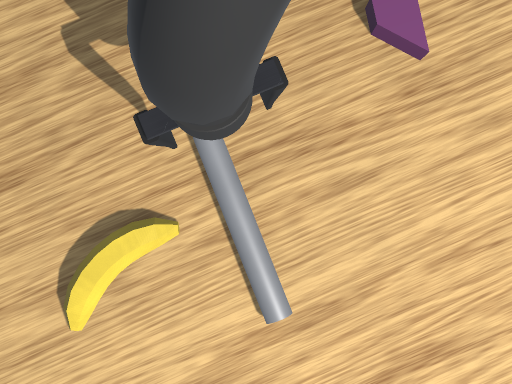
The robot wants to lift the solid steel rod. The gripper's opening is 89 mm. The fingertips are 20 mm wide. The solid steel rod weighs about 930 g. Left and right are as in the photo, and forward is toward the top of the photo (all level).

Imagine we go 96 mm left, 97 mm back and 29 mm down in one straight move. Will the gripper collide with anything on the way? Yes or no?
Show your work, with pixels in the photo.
Path of the gripper's tip: (218, 119) to (120, 223)
Height above the table: 55 mm to 26 mm
Nothing is in the way.
Answer: No
